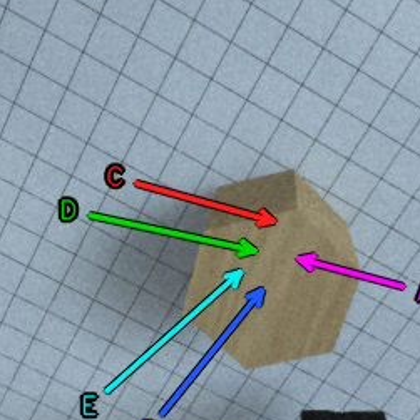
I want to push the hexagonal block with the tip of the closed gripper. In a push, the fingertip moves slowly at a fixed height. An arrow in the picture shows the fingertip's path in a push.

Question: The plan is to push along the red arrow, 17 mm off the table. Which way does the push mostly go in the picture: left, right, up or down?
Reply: right

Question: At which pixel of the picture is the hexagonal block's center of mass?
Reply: [271, 264]

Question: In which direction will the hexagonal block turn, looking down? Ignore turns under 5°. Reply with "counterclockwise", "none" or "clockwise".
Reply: clockwise
